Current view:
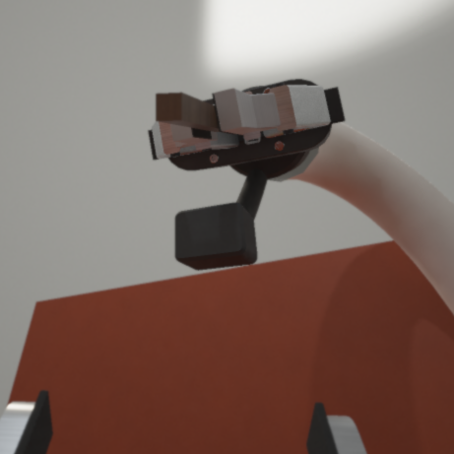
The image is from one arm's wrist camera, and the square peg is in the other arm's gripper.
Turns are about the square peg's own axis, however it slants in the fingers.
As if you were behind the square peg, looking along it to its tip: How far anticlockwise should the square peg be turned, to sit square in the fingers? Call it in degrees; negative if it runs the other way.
-11
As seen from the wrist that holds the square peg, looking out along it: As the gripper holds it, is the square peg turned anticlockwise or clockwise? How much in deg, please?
anticlockwise, 11 degrees
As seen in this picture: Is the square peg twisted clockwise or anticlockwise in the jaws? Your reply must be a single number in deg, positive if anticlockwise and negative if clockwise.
-11
